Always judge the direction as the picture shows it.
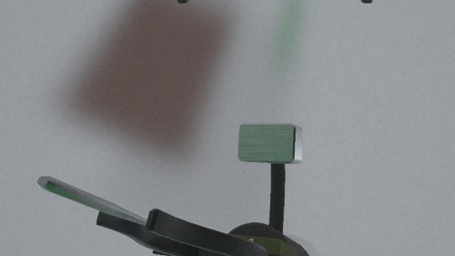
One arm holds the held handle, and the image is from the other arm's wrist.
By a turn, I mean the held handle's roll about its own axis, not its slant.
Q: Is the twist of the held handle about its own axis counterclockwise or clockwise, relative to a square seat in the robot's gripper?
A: Clockwise
